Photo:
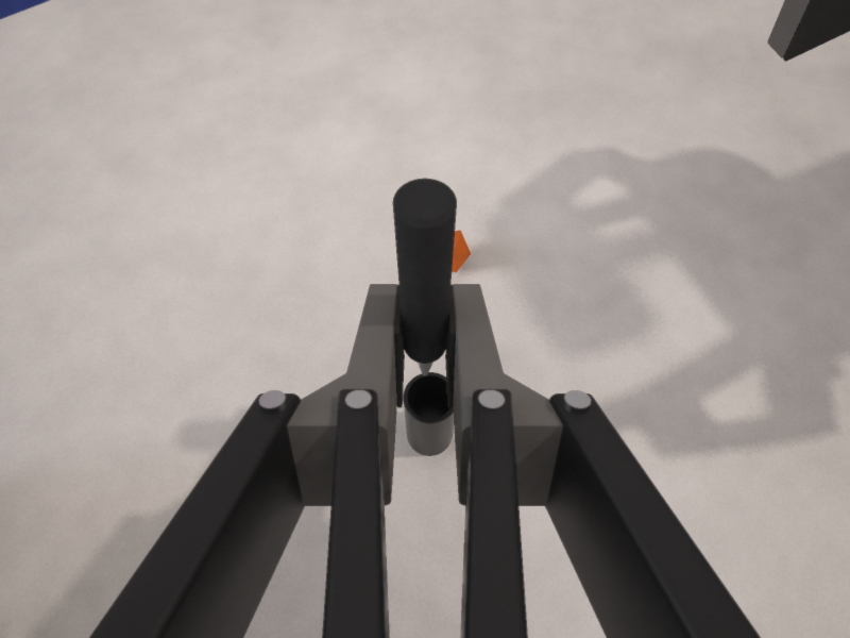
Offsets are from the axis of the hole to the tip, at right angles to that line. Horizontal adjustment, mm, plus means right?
1.6 mm
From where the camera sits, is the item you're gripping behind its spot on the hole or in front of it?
Behind
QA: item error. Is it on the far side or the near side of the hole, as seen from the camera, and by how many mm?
Far side, 1.6 mm
